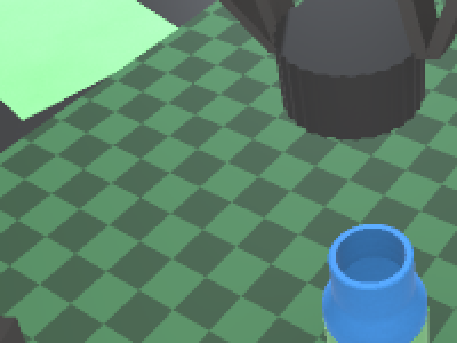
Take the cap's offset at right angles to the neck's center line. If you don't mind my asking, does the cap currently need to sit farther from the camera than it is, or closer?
farther
